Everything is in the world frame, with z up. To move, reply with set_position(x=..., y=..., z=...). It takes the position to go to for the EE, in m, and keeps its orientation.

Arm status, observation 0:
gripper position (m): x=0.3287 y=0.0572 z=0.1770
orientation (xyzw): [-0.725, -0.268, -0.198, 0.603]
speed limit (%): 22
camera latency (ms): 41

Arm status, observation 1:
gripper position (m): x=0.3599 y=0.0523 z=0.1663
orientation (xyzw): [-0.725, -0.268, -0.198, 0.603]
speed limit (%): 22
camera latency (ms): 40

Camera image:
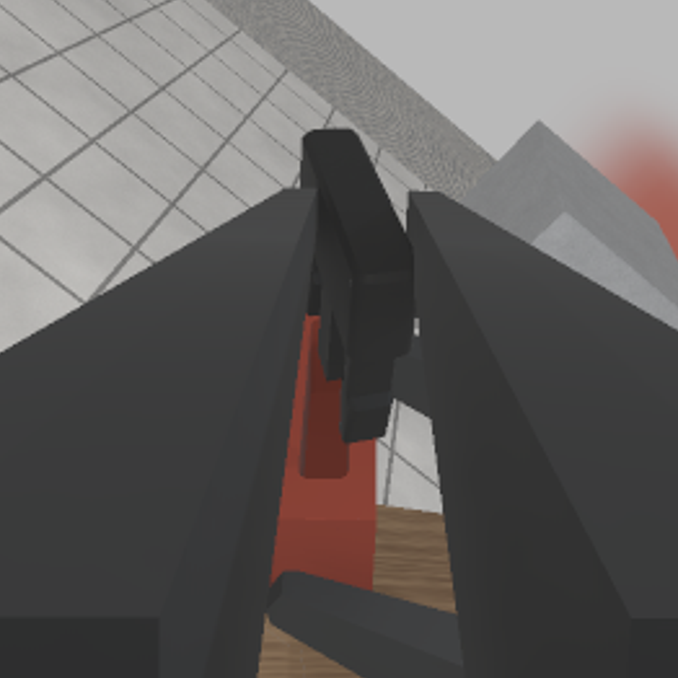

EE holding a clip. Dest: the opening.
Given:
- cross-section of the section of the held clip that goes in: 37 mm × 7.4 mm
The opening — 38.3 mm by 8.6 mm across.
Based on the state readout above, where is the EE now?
x=0.3599 y=0.0523 z=0.1663

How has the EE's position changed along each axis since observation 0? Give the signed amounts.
x=0.0312 y=-0.0049 z=-0.0107
